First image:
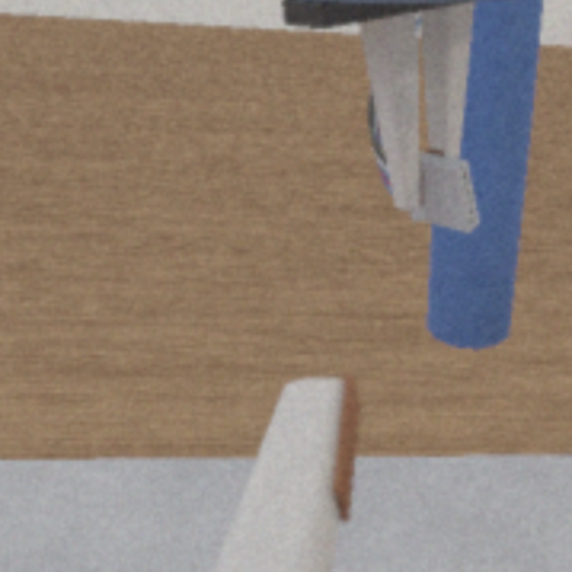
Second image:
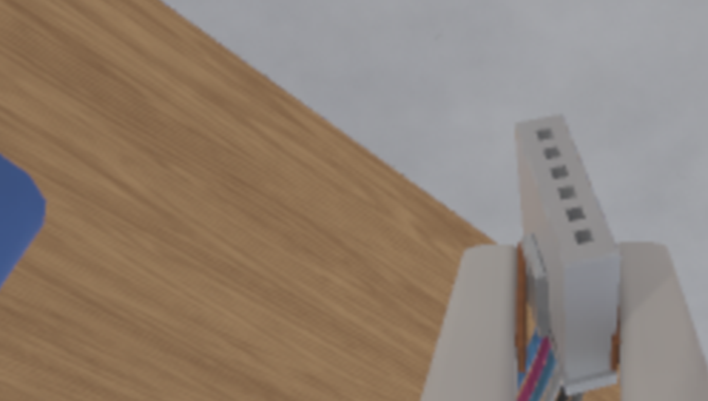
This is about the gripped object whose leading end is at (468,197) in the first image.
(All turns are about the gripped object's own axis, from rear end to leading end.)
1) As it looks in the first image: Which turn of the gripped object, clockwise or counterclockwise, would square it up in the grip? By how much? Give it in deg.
14° clockwise
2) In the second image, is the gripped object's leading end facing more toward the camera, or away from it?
toward
